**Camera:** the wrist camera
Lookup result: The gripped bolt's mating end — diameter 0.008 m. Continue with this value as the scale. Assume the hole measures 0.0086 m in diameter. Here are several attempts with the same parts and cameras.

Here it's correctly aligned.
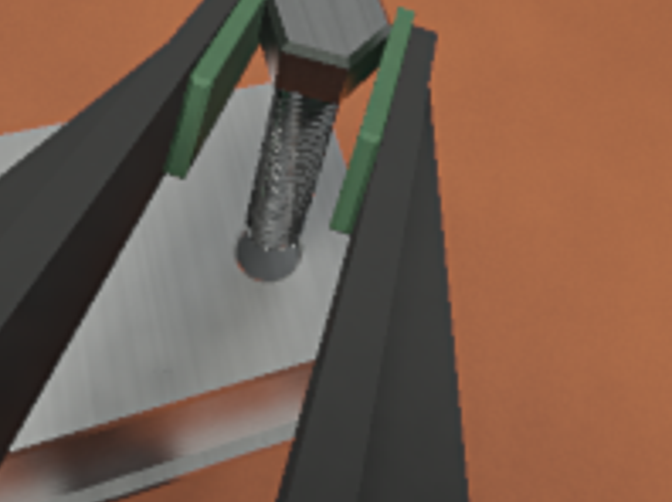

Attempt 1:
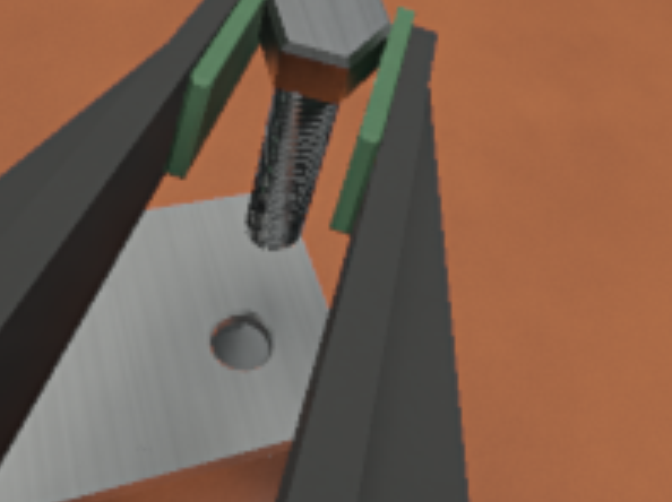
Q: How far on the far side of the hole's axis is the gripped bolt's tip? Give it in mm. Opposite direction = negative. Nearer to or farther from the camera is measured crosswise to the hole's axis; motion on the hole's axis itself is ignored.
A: -1.3

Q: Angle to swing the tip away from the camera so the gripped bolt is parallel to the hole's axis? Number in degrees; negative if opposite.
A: -13.9

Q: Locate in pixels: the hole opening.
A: (241, 339)

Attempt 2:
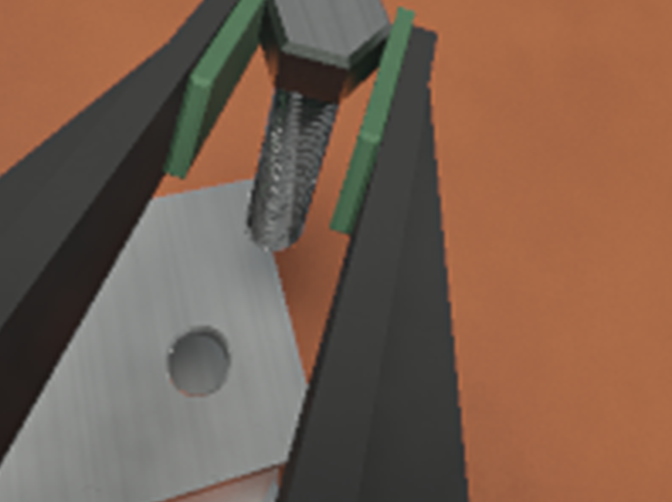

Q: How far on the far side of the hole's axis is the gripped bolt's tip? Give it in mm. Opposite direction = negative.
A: 8.2

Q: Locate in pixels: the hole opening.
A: (199, 360)

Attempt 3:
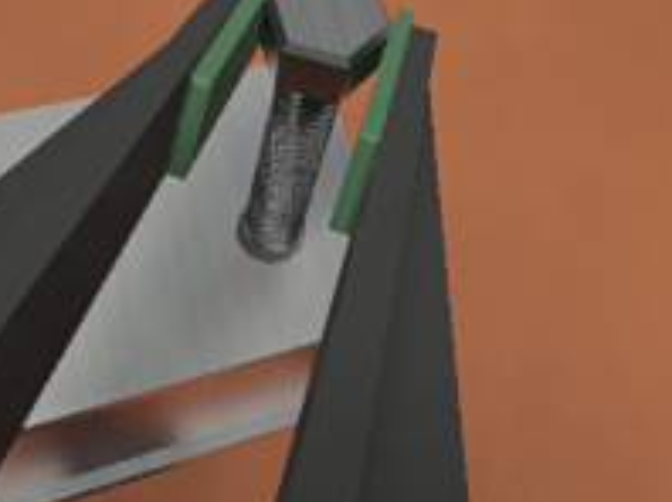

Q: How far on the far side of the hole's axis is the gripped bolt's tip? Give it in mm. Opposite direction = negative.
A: -0.2

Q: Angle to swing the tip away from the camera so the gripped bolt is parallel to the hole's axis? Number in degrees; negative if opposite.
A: -0.1

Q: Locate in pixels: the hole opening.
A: (270, 228)

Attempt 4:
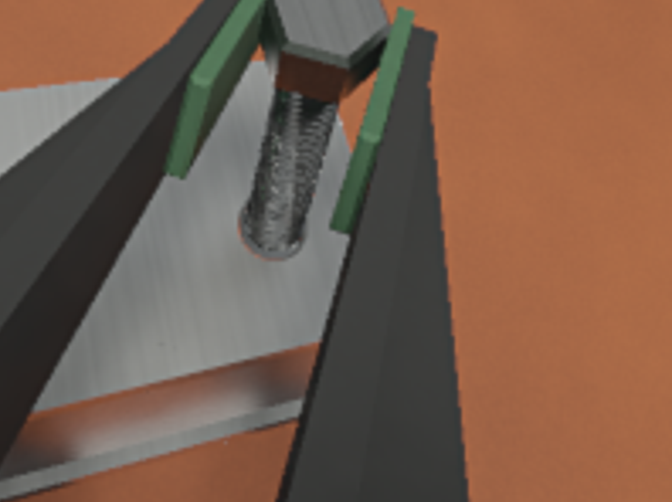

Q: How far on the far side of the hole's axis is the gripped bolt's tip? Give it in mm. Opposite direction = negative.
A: 0.0

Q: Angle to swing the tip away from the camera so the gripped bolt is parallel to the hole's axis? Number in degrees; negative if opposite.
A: -2.9

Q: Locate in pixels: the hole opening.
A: (272, 225)
